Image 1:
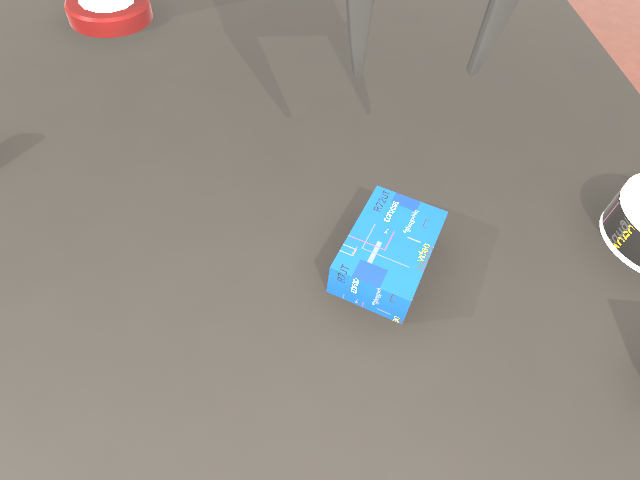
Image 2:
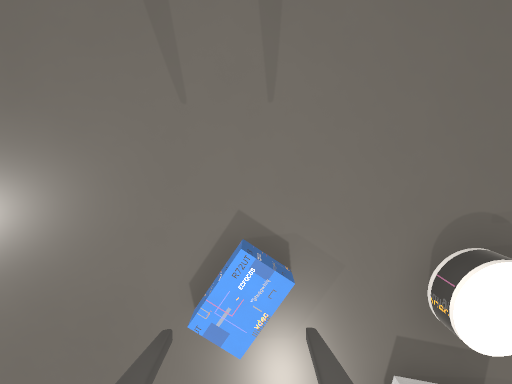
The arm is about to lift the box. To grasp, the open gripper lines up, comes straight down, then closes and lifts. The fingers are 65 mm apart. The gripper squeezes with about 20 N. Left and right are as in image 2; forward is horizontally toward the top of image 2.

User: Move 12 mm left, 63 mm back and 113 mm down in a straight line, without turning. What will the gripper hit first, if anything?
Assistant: The box
